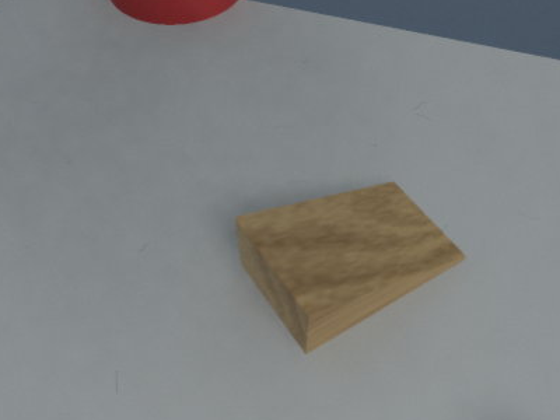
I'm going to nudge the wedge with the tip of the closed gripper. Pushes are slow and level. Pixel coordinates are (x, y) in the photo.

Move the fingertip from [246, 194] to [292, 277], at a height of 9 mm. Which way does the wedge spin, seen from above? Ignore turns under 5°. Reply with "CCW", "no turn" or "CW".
CCW

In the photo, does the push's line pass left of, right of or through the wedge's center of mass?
Left of it

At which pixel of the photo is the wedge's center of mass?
[333, 260]

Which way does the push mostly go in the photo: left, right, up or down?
down
